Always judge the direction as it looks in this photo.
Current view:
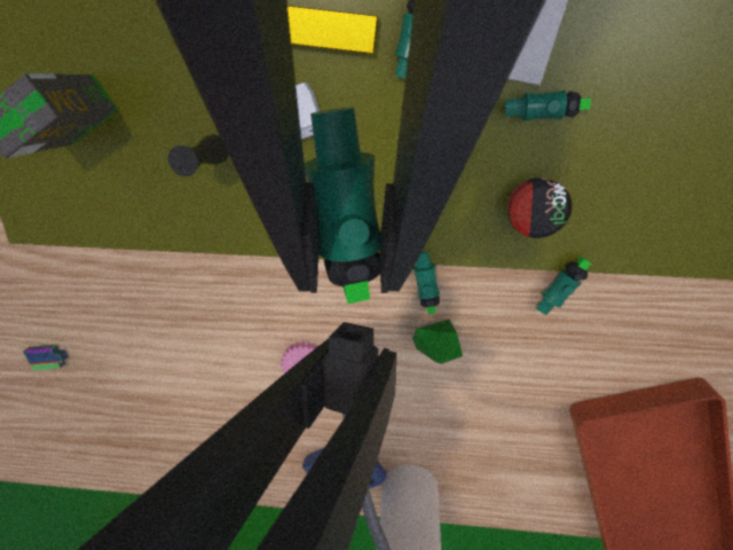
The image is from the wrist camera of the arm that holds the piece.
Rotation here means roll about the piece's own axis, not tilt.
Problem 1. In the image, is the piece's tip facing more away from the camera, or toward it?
away
